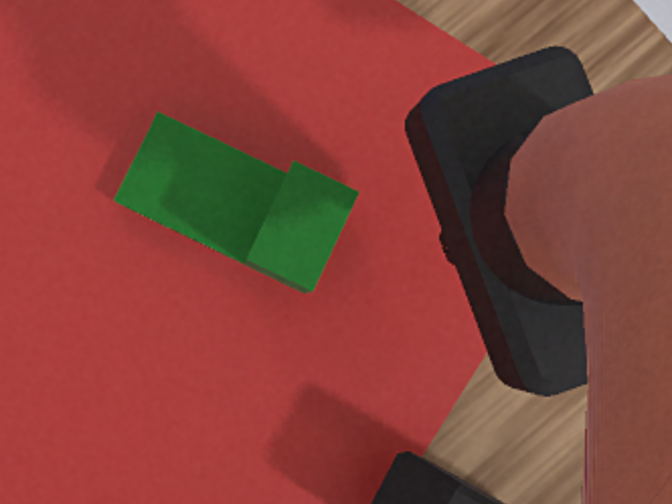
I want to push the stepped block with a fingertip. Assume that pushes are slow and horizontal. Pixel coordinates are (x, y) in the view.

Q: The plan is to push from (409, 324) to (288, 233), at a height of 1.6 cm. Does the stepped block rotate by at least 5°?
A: No
